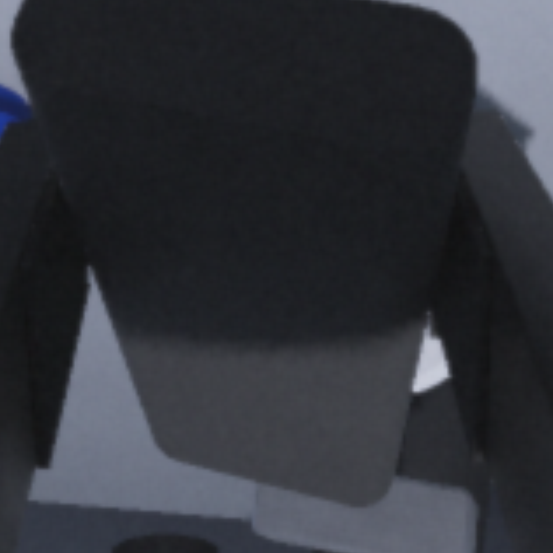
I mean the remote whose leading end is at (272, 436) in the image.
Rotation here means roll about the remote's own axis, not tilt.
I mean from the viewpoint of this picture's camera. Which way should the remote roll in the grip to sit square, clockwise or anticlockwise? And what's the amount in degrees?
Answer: anticlockwise, 15 degrees
